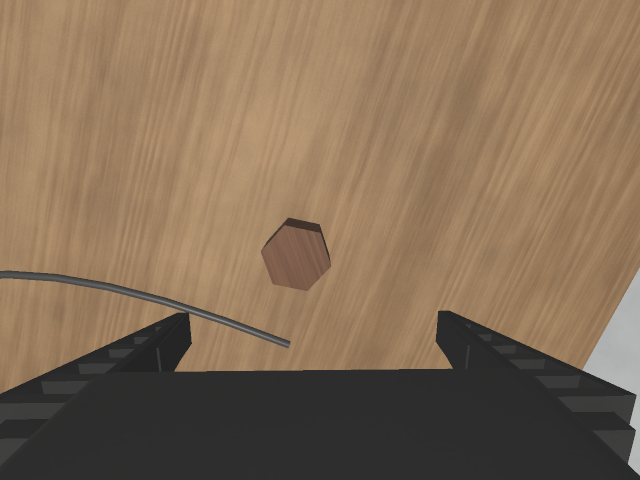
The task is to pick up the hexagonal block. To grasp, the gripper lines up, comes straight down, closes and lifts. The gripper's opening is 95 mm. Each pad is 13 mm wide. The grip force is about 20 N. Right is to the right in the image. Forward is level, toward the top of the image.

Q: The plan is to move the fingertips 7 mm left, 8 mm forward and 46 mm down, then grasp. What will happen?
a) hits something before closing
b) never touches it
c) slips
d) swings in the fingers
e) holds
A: b
